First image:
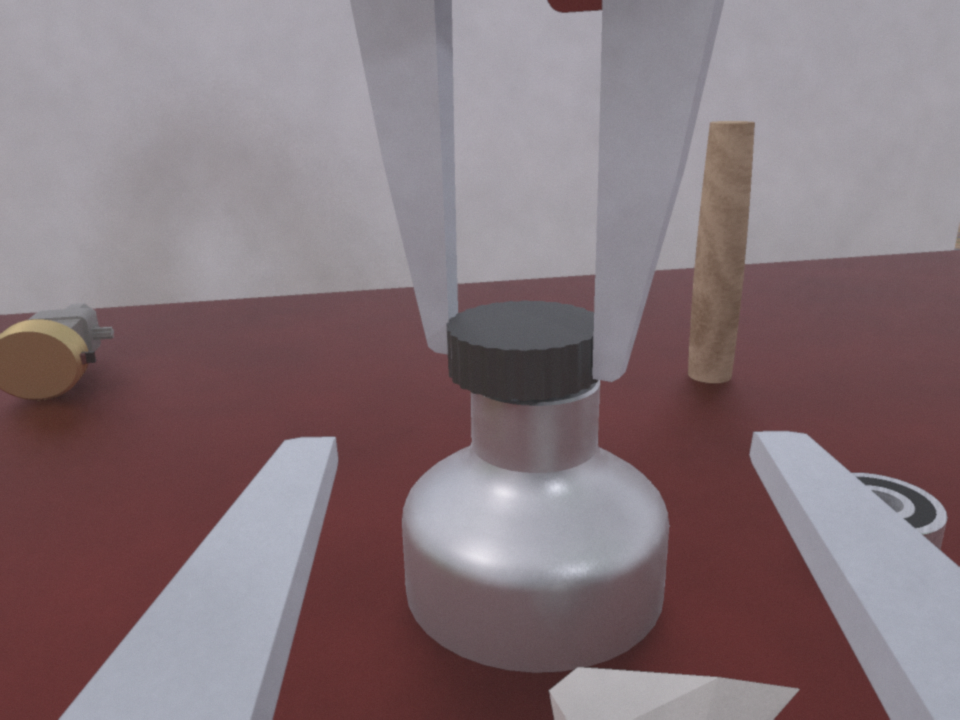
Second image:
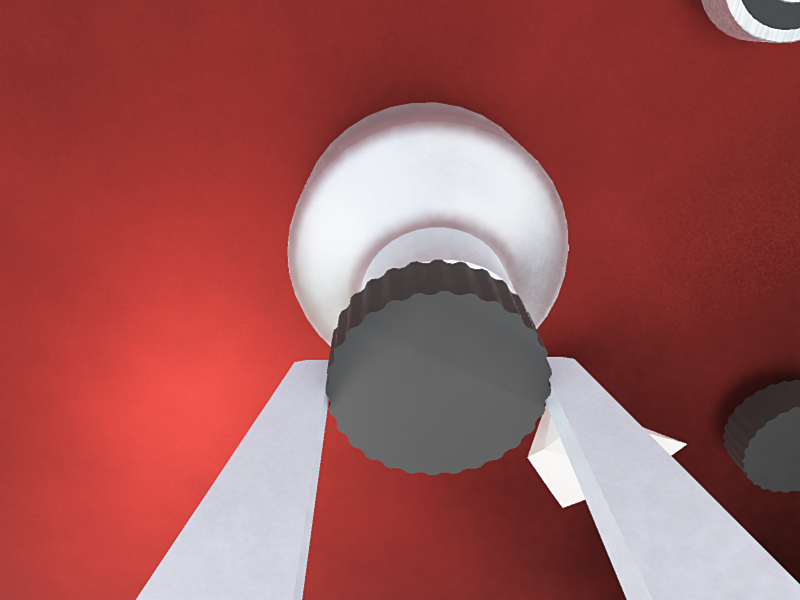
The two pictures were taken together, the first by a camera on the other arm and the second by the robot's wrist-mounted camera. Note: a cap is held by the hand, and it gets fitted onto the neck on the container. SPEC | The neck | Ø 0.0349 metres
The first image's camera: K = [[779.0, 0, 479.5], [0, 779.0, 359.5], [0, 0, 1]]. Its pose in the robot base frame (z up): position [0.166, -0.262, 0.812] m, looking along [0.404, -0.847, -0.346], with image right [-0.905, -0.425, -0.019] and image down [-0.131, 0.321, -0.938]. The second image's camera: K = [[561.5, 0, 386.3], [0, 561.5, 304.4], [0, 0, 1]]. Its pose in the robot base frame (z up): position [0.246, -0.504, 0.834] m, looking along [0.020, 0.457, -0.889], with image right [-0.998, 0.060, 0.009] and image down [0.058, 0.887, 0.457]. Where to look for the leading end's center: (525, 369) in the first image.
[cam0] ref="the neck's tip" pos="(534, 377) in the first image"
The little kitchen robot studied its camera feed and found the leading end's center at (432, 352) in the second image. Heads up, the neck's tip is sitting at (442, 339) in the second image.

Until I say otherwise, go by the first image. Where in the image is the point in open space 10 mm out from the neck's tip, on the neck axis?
(535, 342)
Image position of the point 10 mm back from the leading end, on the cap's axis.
(524, 334)
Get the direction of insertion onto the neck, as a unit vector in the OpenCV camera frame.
[0.02, 0.94, 0.35]
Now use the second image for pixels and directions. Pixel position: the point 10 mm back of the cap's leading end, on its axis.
(436, 381)
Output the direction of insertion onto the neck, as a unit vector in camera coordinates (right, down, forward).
[-0.01, -0.46, 0.89]
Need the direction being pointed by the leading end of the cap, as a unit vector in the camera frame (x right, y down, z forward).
[0.00, -0.47, 0.88]
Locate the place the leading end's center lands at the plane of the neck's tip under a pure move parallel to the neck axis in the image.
(431, 346)
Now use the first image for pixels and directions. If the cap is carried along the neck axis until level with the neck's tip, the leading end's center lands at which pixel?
(525, 378)
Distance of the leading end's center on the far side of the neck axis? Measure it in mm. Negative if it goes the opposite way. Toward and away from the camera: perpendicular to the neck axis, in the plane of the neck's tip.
-0.5
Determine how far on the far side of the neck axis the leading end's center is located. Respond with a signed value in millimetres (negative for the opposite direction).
-0.5
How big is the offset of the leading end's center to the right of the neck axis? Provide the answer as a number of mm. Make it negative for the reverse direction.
-2.6
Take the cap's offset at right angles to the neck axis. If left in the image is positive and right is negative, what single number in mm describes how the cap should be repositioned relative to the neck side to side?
-2.6 mm
